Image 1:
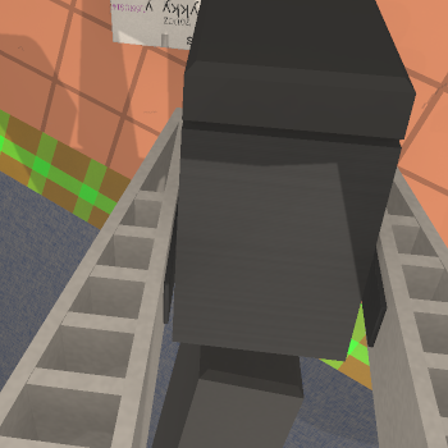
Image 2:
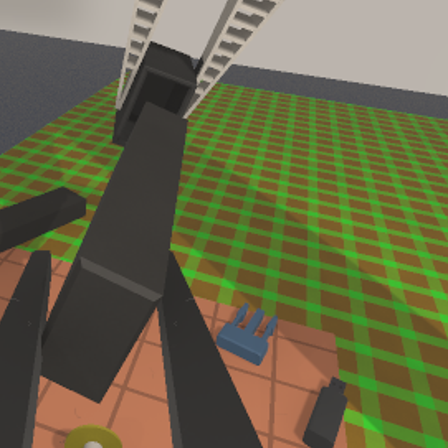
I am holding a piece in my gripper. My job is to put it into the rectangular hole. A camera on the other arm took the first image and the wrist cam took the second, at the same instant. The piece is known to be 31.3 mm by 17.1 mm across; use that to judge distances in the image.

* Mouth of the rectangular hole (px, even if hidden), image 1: (258, 256)
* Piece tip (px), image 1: (250, 310)
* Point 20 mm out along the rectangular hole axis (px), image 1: (246, 341)
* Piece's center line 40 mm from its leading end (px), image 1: (204, 445)
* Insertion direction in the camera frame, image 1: [0.03, -0.85, -0.52]
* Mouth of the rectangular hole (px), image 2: (153, 115)
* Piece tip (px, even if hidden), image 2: (150, 144)
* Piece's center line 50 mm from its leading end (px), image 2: (131, 203)
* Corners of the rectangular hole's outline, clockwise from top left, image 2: (147, 73), (189, 88), (158, 154), (119, 140)
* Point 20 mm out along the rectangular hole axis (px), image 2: (154, 136)
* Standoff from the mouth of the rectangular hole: 18 mm
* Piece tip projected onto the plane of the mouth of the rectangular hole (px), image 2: (150, 125)
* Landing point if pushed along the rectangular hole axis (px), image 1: (260, 236)
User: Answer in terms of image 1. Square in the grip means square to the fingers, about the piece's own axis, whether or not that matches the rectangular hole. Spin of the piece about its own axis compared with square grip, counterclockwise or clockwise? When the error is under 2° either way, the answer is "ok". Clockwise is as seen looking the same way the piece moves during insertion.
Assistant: Clockwise
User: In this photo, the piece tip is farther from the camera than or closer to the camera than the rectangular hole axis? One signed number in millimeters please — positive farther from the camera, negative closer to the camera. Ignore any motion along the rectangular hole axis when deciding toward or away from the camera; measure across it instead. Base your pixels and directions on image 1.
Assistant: 5
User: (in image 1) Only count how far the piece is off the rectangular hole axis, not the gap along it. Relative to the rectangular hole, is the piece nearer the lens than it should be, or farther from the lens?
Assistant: Farther
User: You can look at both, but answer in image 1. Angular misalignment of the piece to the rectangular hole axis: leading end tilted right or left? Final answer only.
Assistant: Right
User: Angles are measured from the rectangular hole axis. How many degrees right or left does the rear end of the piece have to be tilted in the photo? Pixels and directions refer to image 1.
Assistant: 8° right.
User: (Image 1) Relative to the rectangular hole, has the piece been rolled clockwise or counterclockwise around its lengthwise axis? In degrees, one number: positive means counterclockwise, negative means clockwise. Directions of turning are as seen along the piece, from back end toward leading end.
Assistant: -2
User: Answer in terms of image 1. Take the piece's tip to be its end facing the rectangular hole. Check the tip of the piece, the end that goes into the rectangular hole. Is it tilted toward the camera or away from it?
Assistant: Away from it
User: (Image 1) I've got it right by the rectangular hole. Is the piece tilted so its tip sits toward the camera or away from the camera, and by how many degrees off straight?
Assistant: Tip away from the camera, 3°
